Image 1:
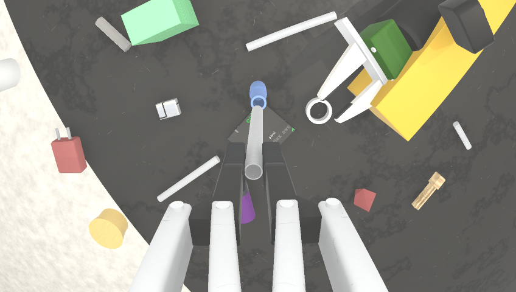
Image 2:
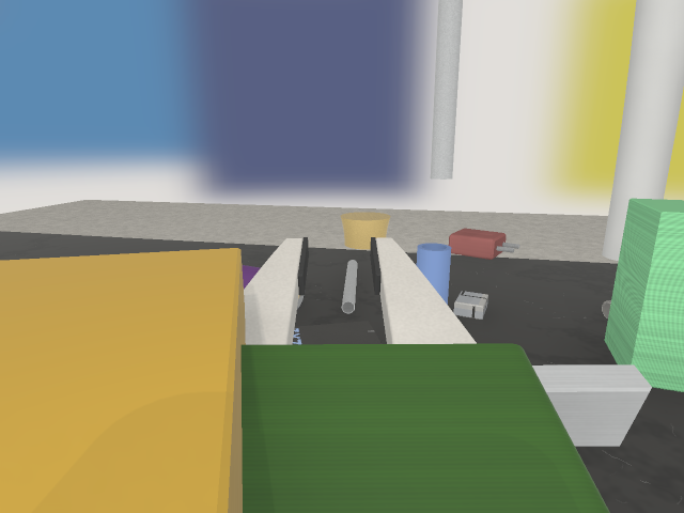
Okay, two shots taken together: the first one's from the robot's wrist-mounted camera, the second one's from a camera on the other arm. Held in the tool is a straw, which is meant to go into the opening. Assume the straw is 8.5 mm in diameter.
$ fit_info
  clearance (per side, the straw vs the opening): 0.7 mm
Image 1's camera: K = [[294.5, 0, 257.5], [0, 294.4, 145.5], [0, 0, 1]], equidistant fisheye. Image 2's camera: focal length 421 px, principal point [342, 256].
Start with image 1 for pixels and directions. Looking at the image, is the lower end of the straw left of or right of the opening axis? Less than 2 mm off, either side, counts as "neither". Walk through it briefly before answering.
Leading end at [257, 110], opening at [258, 103]
Gap along the axis ≈ 27.4 mm
Pushed straight in, it lands at [257, 102]
Its miss has a component of 1.5 px left
Scale that way ≈ 1.17 px/mm
Offset = 1.5 / 1.17 = 1.3 mm
Answer: neither
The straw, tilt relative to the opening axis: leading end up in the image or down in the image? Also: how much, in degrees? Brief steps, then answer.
Leading end at [257, 110]
50 mm back along its center line: [255, 133]
If it were straight, that would be at [257, 132]
The difference has a component of 1.4 px down in the image
At about 1.55 px/mm, that's 1.4 / 1.55 = 0.9 mm
Its rear end leans asin(0.9 / 50) = 1° that way, so its leading end points up in the image
Answer: 1° up
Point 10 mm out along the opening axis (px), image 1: [258, 106]
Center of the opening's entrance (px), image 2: [434, 246]
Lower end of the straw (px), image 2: [441, 178]
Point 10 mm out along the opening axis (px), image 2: [435, 222]
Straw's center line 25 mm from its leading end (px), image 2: [444, 111]
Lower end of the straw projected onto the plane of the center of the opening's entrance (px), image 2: [437, 246]
